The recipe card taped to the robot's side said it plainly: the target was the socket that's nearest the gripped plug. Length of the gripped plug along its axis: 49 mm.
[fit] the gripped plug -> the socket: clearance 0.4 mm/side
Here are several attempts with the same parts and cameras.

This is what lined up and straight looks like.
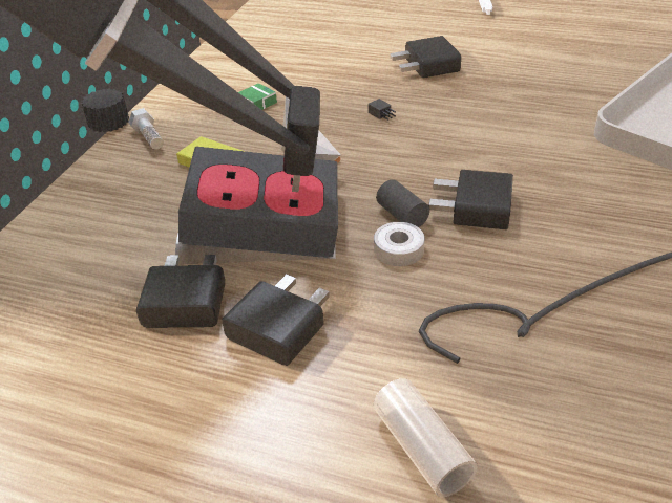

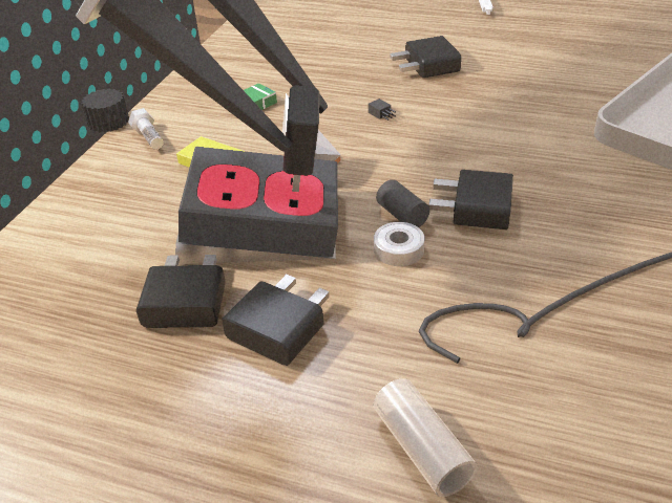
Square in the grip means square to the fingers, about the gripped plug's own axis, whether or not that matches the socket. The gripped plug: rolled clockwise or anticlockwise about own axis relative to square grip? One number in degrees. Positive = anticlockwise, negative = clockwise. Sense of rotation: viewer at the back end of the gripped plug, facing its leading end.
23
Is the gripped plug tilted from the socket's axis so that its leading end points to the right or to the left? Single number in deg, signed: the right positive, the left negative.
1
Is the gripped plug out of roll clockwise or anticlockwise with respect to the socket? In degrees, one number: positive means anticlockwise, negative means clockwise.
0
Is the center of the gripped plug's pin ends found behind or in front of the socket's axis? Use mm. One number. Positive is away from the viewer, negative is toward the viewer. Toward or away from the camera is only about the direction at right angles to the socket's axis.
0
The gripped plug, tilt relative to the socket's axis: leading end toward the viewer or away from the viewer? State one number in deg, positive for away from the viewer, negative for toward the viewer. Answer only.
0
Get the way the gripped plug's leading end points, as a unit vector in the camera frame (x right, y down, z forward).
[-0.12, 0.76, 0.64]
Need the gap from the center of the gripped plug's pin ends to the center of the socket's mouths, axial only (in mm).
10

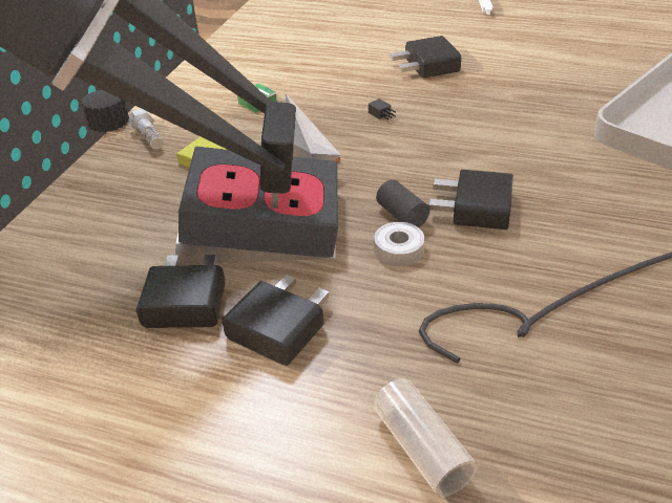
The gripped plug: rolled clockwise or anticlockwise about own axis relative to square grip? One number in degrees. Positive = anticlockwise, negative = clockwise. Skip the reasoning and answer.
0
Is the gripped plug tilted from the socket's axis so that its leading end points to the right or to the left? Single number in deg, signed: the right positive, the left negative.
2
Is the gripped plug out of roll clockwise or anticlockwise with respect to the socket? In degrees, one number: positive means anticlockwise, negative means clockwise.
0
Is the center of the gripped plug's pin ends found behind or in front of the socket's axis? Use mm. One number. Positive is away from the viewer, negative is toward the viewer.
-8
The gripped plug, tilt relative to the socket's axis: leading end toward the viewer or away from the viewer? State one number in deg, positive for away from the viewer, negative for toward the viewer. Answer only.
1
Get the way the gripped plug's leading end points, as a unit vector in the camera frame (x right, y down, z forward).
[-0.09, 0.75, 0.66]
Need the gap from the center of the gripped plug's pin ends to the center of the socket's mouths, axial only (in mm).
3

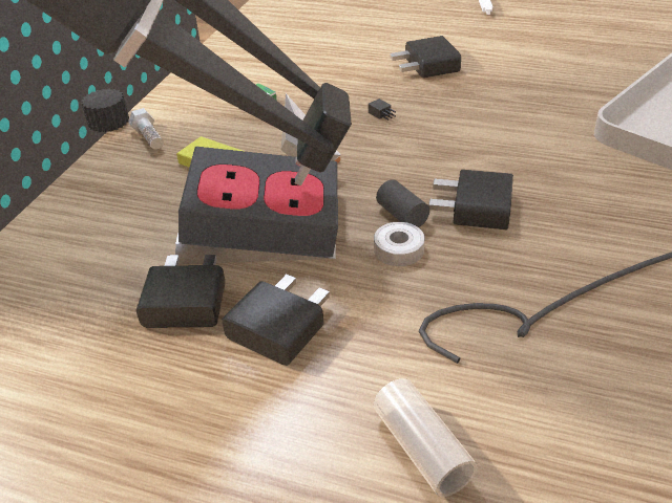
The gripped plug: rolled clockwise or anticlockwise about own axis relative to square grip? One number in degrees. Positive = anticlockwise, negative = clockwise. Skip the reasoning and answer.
-1
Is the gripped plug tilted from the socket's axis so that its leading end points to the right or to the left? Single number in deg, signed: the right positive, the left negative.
-20
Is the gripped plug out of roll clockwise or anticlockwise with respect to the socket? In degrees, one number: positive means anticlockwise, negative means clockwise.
0
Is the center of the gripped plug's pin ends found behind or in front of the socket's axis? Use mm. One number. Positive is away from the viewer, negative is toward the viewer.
-3
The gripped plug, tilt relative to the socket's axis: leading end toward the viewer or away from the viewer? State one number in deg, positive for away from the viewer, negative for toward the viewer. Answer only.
-5
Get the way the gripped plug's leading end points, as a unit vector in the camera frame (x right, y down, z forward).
[-0.46, 0.72, 0.52]
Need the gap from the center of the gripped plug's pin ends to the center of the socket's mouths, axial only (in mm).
17

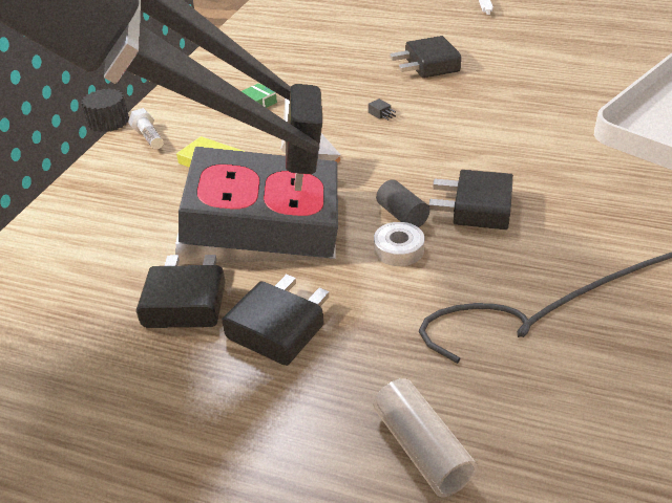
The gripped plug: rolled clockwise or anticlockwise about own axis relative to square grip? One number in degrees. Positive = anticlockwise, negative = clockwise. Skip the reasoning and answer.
-8
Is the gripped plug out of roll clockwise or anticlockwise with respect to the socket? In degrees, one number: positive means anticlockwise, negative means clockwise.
2
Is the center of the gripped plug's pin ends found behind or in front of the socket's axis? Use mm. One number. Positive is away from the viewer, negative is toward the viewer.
-3
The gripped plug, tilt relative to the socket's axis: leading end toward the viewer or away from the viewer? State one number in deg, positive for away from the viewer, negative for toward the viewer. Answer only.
-1
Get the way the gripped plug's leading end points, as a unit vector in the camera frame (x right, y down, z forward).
[-0.13, 0.77, 0.63]
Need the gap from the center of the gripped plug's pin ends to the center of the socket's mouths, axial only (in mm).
13
